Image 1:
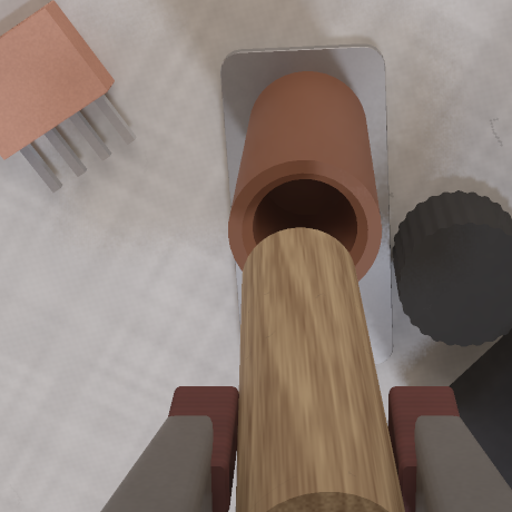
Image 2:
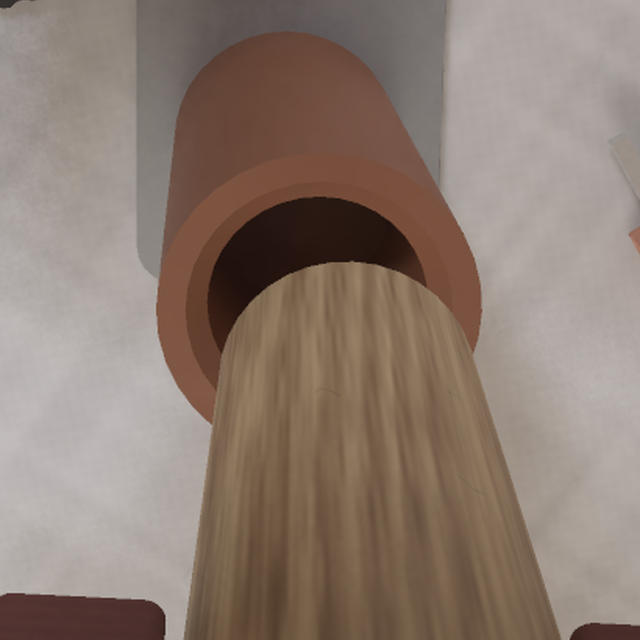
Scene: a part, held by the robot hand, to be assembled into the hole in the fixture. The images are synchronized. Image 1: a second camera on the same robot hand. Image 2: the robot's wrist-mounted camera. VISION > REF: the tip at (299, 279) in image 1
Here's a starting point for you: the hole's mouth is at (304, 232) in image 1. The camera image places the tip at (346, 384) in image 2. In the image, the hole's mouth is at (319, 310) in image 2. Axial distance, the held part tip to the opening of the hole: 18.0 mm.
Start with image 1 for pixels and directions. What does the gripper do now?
Tilt the part's back end 3° left, pivoting on its tip. Shift the part 0.8 mm right and 1.0 mm towards the camera. Then push it straight in.
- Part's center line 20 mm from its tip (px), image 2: (357, 510)
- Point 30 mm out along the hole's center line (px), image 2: (350, 467)
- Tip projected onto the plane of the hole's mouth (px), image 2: (328, 301)
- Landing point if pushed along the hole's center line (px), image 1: (300, 236)
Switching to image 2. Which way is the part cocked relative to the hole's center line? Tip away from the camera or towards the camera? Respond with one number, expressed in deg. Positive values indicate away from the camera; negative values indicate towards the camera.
+1
